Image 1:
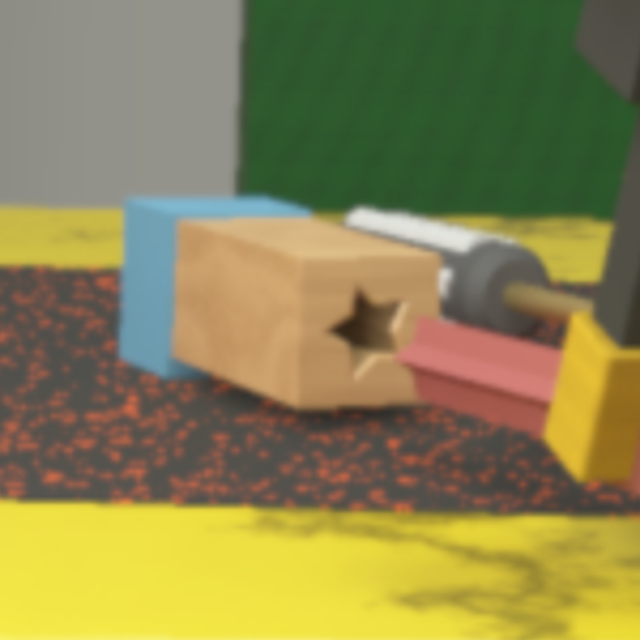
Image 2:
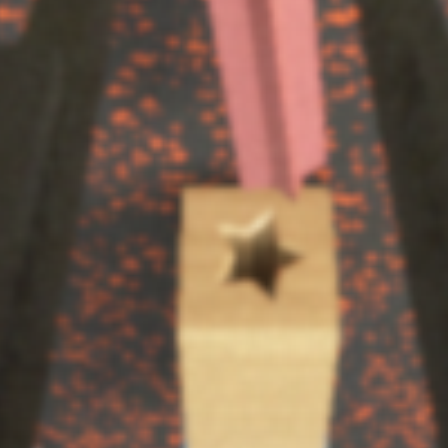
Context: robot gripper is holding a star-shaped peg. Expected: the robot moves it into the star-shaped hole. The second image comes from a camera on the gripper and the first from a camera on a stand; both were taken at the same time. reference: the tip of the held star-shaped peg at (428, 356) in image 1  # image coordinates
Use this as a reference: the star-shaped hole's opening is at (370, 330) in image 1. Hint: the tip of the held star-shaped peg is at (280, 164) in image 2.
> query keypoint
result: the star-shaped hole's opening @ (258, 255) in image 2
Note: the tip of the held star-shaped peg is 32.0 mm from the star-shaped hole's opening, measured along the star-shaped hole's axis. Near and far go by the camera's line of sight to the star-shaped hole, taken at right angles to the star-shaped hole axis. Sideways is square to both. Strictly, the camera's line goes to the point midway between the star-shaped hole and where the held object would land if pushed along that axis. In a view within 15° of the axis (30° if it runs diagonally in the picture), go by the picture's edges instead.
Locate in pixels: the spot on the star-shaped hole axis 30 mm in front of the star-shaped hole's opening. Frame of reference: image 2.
(260, 169)

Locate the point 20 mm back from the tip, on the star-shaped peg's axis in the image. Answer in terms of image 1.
(489, 372)

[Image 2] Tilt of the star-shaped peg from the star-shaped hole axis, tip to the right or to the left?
Right

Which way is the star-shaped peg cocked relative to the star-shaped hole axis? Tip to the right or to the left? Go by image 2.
Right

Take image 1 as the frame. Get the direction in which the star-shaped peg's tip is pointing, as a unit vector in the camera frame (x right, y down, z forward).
[-0.50, 0.01, 0.87]

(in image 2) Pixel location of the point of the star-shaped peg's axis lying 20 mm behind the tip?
(271, 96)

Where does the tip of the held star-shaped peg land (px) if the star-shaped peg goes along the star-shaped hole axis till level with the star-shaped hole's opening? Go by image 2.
(275, 256)

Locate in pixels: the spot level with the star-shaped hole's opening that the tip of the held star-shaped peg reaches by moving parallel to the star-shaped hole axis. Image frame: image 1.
(353, 330)
